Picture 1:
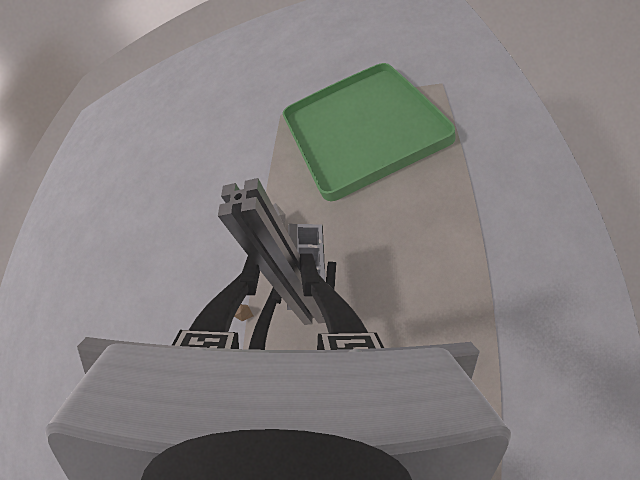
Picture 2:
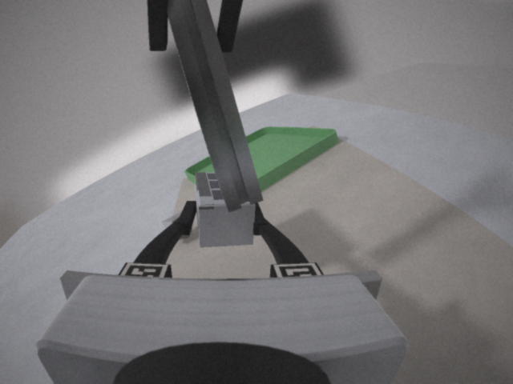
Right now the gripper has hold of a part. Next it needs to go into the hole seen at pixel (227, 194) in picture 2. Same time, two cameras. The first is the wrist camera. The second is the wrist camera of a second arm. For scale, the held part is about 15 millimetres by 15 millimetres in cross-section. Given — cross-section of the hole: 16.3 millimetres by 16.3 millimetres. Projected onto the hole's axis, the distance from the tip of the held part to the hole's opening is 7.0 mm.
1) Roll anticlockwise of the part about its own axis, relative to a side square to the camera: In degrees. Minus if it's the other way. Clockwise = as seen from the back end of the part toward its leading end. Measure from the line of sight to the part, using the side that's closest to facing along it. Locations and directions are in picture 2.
5
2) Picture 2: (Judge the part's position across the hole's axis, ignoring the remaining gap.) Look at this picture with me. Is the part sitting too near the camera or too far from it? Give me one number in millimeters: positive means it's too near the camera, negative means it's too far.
+28.3 mm
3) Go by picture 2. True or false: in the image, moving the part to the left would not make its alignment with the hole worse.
True
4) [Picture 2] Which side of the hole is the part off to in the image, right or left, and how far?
Right, 7.3 mm
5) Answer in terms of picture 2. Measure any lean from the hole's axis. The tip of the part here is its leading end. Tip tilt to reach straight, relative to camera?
3° toward the camera.
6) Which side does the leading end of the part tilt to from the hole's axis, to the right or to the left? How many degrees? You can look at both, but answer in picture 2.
right, 18°
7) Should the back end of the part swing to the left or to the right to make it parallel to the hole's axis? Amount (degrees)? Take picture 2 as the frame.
right, 18°
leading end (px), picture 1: (315, 313)
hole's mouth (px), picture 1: (309, 279)
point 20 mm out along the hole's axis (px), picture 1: (311, 266)
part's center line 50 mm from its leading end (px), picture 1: (293, 282)
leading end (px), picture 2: (242, 200)
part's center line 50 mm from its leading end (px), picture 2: (208, 85)
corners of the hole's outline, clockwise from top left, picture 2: (211, 190), (239, 189), (245, 199), (213, 199)
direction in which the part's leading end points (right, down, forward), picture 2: [0.25, 0.89, 0.38]
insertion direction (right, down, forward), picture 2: [-0.06, 0.94, 0.32]
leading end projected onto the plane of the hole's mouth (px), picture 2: (242, 215)
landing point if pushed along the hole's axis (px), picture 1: (314, 317)
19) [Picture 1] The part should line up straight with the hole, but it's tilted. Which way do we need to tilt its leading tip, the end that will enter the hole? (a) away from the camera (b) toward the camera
b
